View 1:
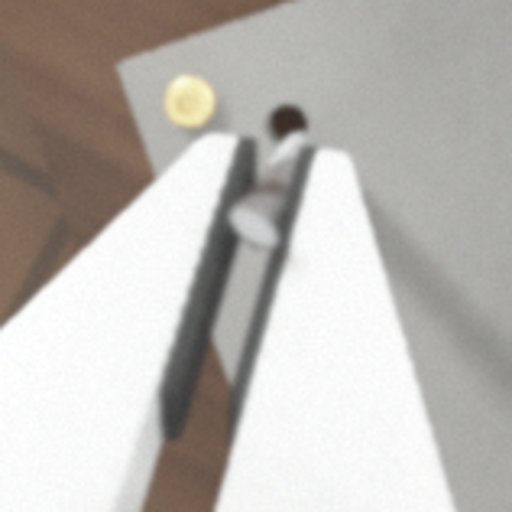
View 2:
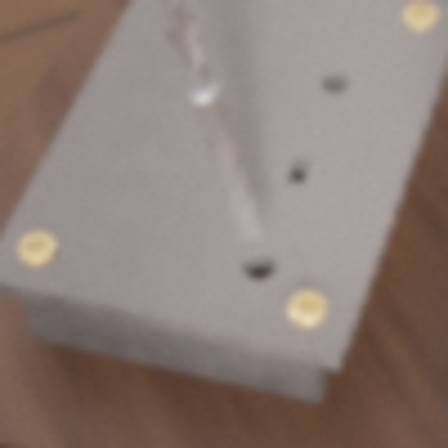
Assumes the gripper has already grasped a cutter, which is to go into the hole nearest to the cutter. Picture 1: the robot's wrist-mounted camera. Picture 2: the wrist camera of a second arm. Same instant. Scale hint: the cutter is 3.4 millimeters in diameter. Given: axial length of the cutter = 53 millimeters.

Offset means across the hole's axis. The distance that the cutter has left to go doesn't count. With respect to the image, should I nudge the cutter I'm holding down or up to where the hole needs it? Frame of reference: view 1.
up

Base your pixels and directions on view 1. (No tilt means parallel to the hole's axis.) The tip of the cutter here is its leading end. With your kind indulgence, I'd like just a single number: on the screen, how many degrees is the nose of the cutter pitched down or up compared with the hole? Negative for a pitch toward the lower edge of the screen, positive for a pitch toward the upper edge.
-7°

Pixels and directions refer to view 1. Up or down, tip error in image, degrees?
Down 7°
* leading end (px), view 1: (301, 151)
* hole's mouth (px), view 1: (286, 126)
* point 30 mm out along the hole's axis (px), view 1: (219, 203)
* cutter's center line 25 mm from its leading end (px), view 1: (283, 180)
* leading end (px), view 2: (254, 232)
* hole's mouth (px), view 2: (260, 265)
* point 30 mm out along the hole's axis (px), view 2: (239, 74)
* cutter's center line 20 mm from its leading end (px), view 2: (211, 113)
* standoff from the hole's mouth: 3.3 mm
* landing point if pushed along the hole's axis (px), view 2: (256, 250)
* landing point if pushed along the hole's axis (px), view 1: (306, 143)
